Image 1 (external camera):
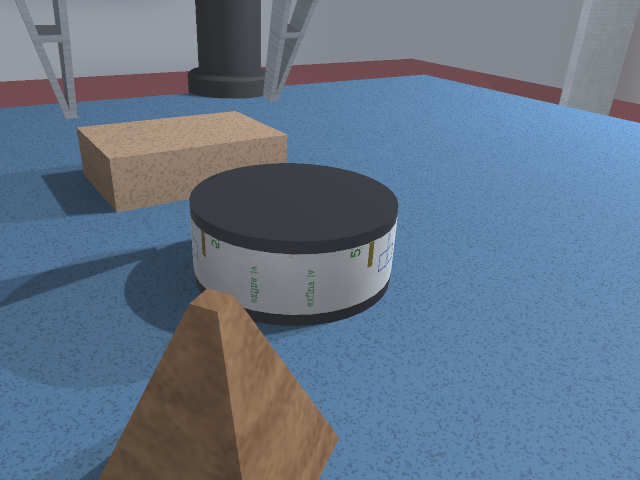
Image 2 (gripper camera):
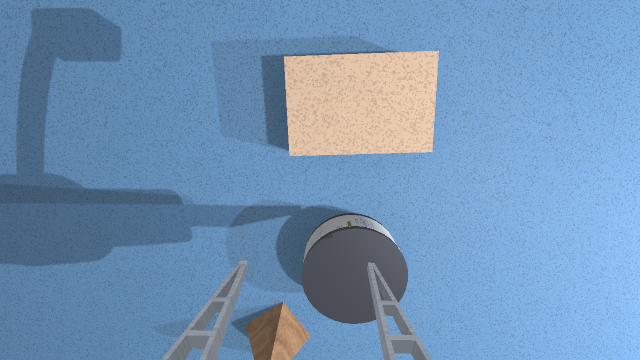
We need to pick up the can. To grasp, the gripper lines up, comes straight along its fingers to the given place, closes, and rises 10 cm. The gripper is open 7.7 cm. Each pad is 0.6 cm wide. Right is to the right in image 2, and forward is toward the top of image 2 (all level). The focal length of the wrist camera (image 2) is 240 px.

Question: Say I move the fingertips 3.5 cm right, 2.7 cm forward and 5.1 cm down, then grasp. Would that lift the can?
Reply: No
